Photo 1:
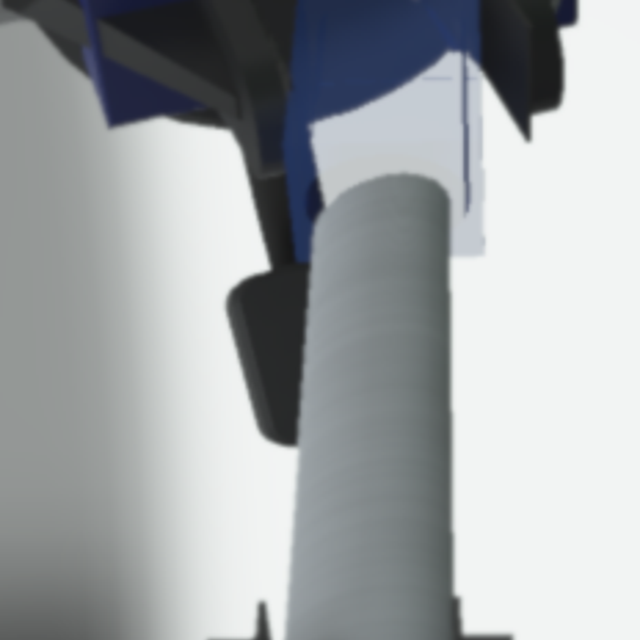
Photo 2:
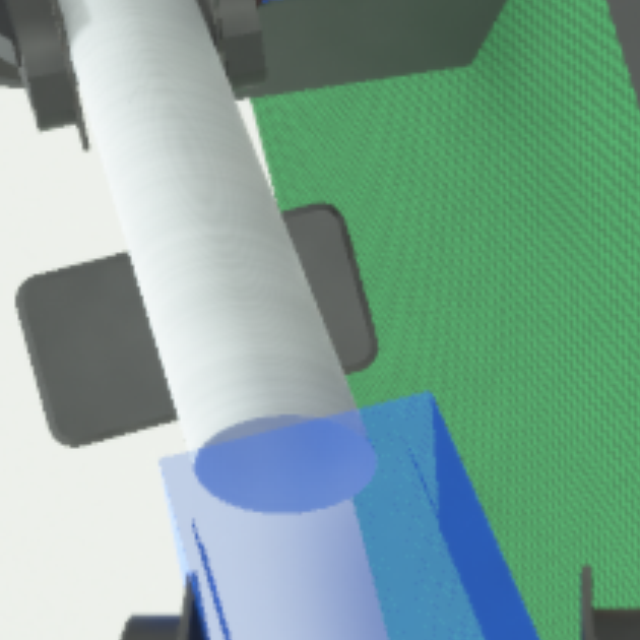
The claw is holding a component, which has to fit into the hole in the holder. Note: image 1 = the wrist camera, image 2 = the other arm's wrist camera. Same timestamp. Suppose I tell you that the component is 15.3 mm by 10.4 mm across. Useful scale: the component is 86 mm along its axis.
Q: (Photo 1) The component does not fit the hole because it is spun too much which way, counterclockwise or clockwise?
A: counterclockwise
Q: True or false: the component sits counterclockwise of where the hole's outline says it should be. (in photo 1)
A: True.
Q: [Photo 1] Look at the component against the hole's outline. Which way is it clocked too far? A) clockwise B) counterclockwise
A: B
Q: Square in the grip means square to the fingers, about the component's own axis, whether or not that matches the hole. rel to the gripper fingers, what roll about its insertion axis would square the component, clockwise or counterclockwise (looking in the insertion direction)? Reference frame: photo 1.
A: clockwise
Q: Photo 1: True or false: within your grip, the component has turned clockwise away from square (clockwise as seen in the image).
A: False
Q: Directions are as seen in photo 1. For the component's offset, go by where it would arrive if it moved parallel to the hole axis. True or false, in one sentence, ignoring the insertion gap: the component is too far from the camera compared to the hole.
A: False, it is not too far from the camera.
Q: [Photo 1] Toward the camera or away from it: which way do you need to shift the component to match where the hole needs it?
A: Away
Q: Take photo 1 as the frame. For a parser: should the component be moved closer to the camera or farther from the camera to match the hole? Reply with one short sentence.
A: It should be moved farther from the camera.
